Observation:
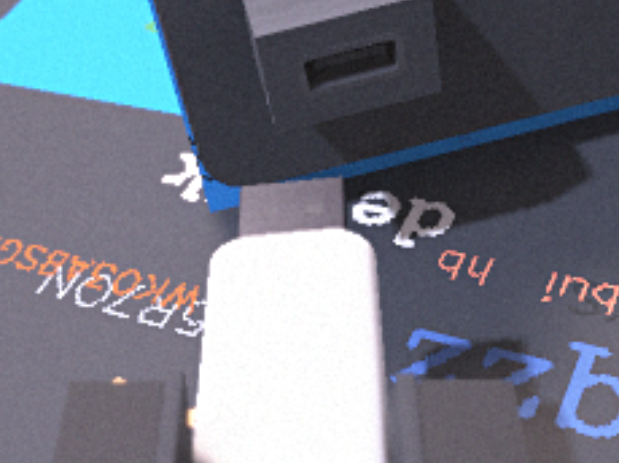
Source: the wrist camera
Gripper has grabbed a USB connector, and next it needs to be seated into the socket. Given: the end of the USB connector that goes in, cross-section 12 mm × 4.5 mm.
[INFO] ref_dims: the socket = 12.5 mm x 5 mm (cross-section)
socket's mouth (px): (351, 65)
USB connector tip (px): (293, 195)
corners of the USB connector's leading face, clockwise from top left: (239, 185), (343, 175), (346, 205), (245, 215)
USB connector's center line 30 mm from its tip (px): (292, 387)
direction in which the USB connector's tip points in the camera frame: [0.02, -0.61, 0.79]
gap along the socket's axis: 24.9 mm
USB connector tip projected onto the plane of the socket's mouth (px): (259, 76)
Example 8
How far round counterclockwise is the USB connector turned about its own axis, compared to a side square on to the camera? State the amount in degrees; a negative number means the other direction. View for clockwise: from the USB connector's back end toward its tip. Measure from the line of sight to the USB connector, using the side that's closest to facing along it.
8
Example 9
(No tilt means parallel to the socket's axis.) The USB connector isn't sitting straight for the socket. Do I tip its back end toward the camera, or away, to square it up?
Away
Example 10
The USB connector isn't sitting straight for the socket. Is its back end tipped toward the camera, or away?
Toward
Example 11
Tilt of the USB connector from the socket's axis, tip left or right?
right
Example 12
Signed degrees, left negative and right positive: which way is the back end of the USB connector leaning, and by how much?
-10°
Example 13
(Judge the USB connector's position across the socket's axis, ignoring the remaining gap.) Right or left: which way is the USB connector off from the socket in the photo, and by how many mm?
Left, 12.1 mm
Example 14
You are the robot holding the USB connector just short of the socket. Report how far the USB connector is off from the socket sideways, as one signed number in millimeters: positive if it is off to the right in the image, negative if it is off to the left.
-12.1 mm
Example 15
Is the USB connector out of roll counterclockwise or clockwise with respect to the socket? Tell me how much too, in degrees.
clockwise, 3°
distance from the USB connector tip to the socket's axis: 12.6 mm
